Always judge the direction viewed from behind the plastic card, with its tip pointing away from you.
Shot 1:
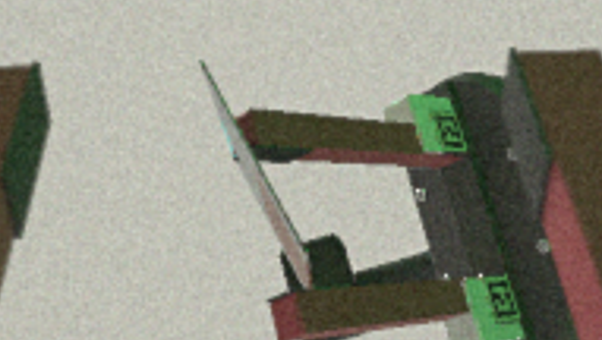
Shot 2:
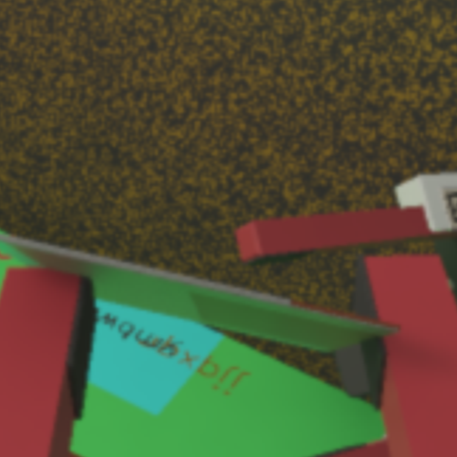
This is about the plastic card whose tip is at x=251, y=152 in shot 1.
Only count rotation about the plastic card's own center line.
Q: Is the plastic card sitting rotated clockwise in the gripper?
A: yes

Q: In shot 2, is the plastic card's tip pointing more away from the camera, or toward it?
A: away

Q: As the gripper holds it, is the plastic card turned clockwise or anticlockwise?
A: clockwise
